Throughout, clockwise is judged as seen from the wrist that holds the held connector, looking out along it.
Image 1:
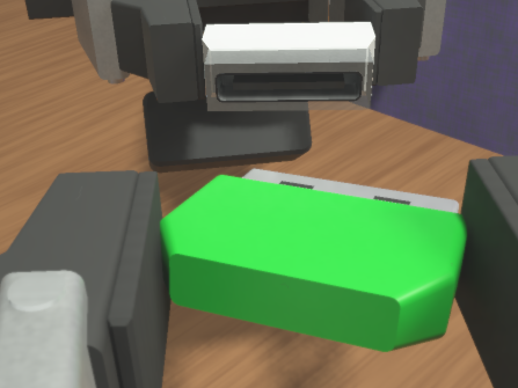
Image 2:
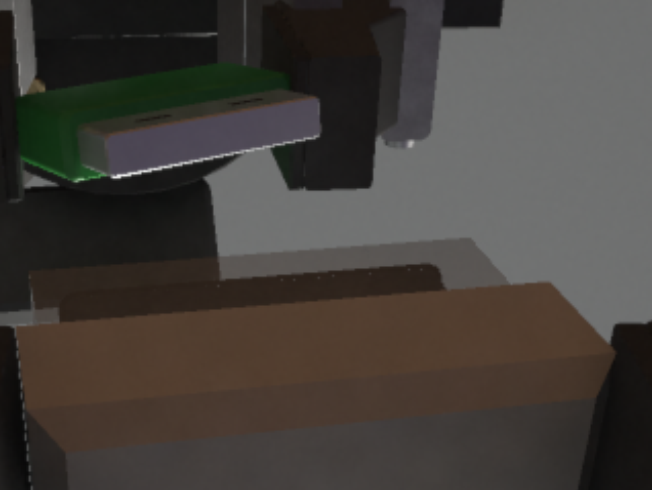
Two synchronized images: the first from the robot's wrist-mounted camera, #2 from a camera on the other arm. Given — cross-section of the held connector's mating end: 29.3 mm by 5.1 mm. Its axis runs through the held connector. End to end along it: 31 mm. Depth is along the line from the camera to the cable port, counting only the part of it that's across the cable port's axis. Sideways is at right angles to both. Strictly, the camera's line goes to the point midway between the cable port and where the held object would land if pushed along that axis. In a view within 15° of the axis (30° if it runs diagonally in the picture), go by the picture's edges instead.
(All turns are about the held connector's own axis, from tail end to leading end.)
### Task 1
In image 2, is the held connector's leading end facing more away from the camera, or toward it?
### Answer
Toward
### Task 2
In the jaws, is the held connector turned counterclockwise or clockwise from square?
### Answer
Clockwise
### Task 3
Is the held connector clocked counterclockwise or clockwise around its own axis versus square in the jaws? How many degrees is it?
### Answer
4 deg clockwise
